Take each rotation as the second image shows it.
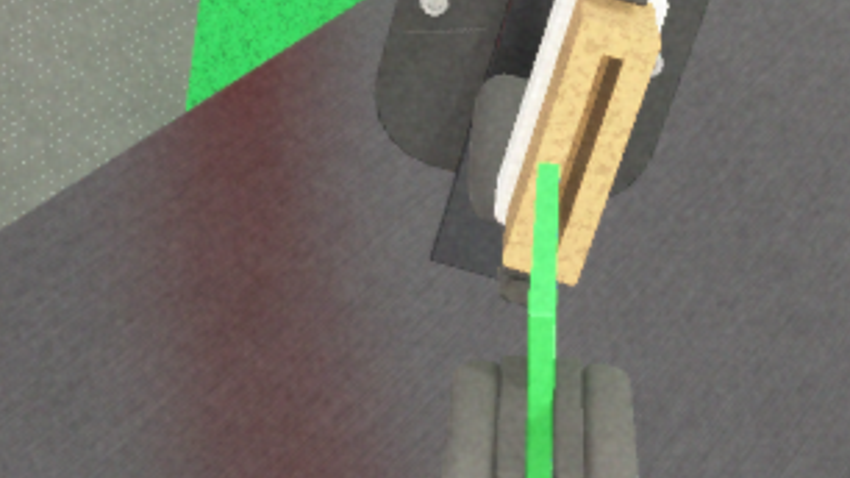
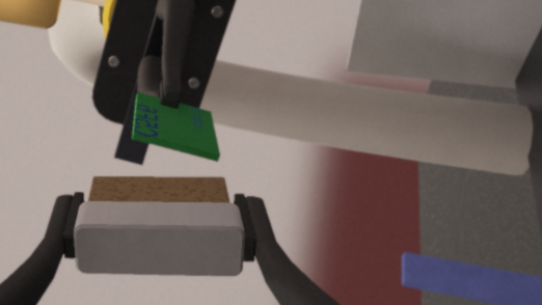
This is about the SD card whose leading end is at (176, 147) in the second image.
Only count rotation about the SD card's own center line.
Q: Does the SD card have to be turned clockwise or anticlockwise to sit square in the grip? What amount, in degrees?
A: 0 deg

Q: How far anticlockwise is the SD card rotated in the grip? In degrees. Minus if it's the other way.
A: 0
